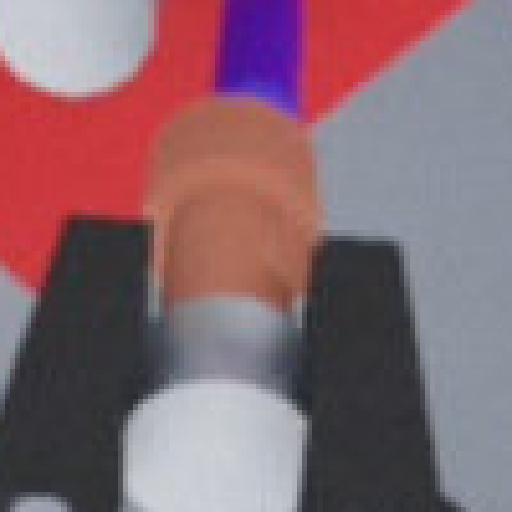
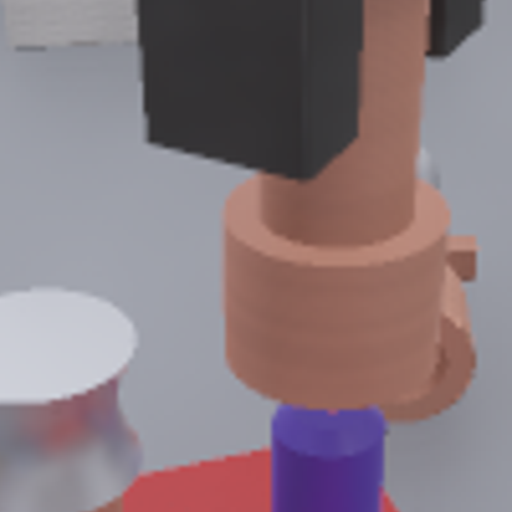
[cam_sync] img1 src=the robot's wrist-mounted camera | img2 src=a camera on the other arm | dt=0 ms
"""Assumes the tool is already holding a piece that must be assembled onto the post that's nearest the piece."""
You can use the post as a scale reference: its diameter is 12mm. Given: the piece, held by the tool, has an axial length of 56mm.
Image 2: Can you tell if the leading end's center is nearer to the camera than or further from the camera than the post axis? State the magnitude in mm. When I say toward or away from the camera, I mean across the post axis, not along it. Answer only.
Nearer, 2.5 mm
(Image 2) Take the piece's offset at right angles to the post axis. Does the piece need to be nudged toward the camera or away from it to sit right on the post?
Away from it
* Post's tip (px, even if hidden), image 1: [253, 128]
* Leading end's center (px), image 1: [232, 167]
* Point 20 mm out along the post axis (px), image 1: [247, 209]
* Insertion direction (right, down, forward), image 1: [0.05, -0.48, 0.88]
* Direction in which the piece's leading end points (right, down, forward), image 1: [0.03, -0.48, 0.88]
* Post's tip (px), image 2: [328, 407]
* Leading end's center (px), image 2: [330, 352]
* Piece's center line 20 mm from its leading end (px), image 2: [337, 170]
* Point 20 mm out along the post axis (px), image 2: [333, 240]
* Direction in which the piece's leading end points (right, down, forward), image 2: [0.03, 0.80, 0.60]
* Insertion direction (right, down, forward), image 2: [0.05, 0.79, 0.61]
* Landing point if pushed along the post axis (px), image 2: [328, 421]
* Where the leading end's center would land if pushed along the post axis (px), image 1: [235, 134]
